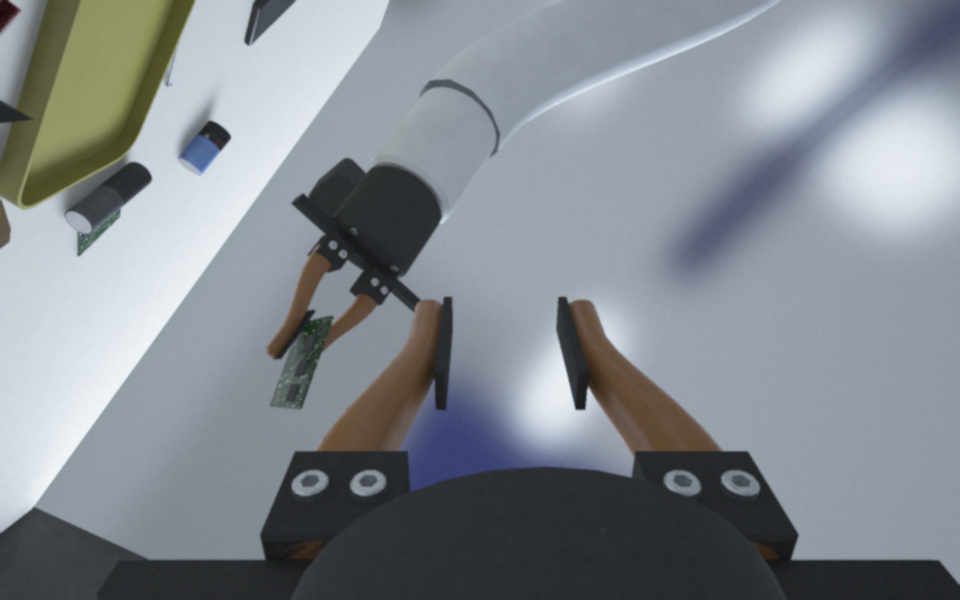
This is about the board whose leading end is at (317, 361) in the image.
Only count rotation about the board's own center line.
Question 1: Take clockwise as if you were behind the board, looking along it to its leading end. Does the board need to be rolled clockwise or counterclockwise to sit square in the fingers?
Counterclockwise
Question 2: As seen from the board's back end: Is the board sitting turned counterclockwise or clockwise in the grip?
Clockwise
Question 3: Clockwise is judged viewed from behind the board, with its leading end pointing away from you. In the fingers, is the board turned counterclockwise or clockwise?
Clockwise
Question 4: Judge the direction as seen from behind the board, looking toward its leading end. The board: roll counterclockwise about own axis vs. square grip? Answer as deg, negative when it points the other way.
-16
